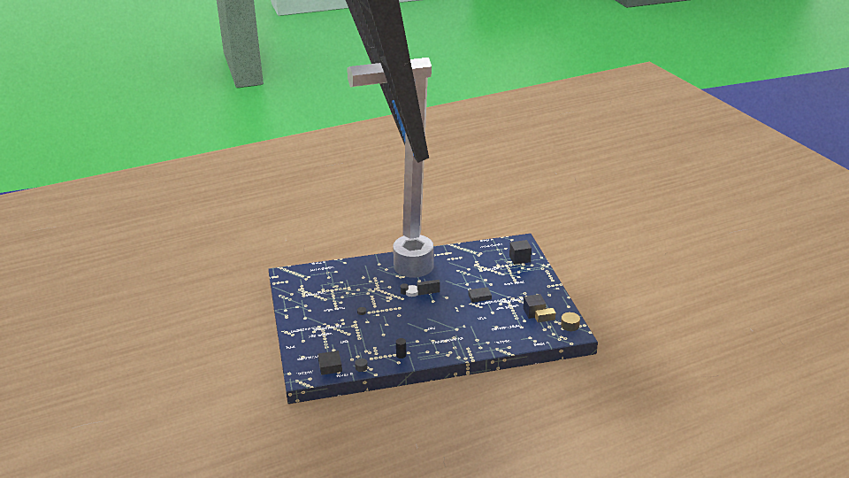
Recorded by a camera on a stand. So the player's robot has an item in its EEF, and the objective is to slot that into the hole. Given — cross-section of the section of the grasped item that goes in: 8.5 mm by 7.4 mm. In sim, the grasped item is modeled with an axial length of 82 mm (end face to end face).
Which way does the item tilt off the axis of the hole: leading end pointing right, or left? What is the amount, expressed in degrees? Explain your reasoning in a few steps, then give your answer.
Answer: Leading end at (411, 234)
50 mm back along its center line: (415, 132)
If it were straight, that would be at (409, 130)
The difference has a component of 6.2 px right
At about 2.47 px/mm, that's 6.2 / 2.47 = 2.5 mm
Its upper end leans asin(2.5 / 50) = 3° that way, so its leading end points left
=> 3 degrees left
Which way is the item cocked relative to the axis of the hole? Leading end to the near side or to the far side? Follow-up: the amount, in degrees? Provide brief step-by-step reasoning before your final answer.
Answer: If it were straight, the item would be seen about 58° from end-on
It's seen about 55° from end-on
Its upper end leans 58 - 55 = 3° to the near side, so its leading end points to the far side
=> 3 degrees to the far side
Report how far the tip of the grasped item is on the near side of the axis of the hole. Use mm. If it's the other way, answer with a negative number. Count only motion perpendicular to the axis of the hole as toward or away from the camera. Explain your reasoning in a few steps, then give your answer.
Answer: Leading end at (411, 234), hole at (413, 244)
Gap along the axis ≈ 3.5 mm
Pushed straight in, it lands at (412, 241)
Its miss has a component of 3.7 px to the far side
Scale that way ≈ 1.24 px/mm
Offset = 3.7 / 1.24 = 3.0 mm
=> -3.0
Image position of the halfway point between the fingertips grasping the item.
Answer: (416, 151)
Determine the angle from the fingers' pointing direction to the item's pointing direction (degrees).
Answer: 17
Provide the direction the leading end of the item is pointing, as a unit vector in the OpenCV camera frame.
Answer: [-0.04, 0.82, 0.57]
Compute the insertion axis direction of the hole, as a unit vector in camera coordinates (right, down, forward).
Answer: [0.01, 0.85, 0.53]
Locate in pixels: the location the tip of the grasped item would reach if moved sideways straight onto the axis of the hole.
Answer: (413, 237)
